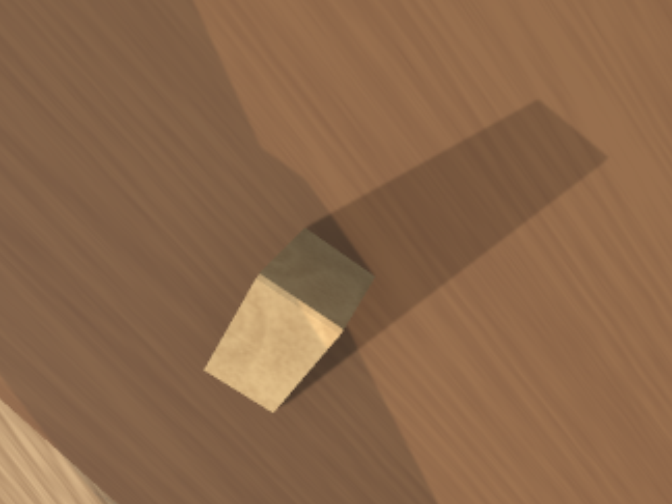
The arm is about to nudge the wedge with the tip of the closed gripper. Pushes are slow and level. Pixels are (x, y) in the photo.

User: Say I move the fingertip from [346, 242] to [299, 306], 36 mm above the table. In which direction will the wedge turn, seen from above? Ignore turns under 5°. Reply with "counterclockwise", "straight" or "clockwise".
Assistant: straight
